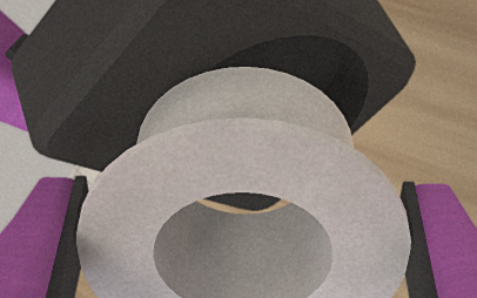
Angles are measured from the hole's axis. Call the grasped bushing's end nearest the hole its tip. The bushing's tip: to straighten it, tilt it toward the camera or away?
Toward, by 18°.
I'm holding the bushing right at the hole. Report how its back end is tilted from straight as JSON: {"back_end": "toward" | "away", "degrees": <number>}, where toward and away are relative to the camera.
{"back_end": "toward", "degrees": 18}
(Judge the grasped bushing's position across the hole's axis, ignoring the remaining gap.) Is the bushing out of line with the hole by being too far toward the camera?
Yes
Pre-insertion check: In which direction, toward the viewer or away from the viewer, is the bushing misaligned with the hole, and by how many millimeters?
Toward the viewer, 3.0 mm
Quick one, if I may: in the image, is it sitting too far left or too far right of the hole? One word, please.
left
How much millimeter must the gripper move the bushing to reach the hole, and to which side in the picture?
6.4 mm to the right
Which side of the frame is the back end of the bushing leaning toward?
Left
